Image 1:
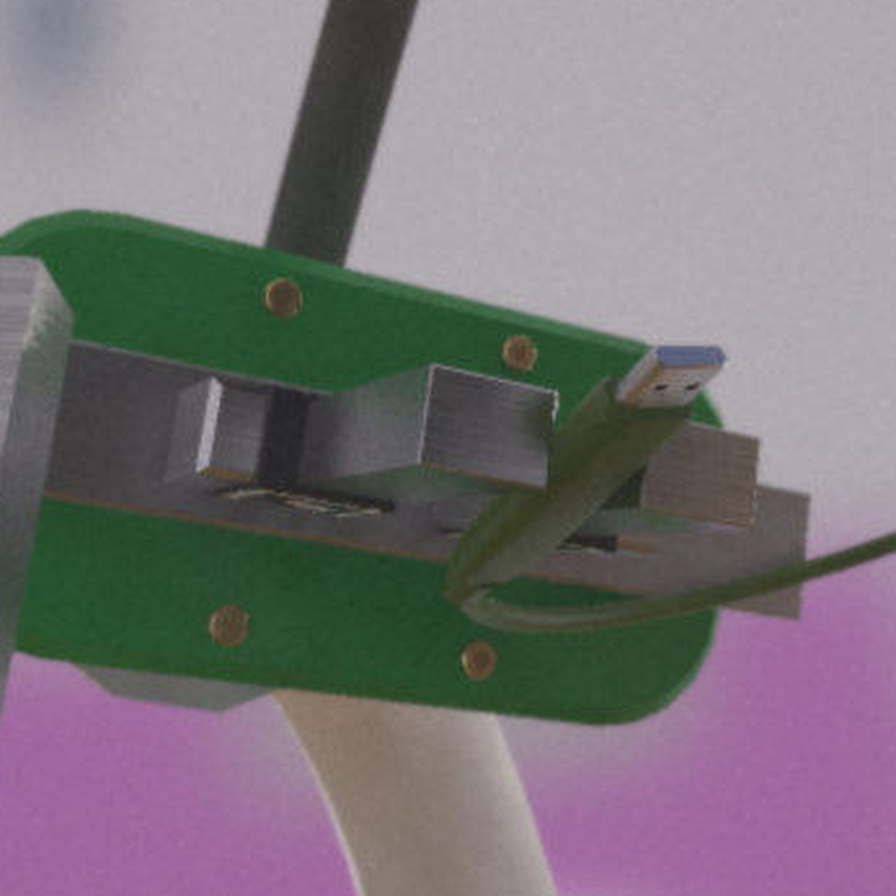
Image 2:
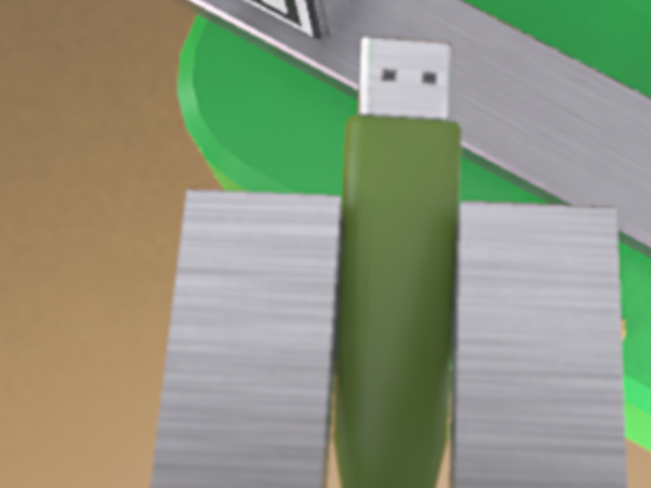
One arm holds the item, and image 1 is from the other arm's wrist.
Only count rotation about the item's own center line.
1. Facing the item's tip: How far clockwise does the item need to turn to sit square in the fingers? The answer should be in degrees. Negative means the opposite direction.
14.8
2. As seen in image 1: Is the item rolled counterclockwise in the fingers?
Yes
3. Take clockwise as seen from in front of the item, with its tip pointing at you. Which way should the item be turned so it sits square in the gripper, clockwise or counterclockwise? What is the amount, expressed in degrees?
Clockwise, 14.8°
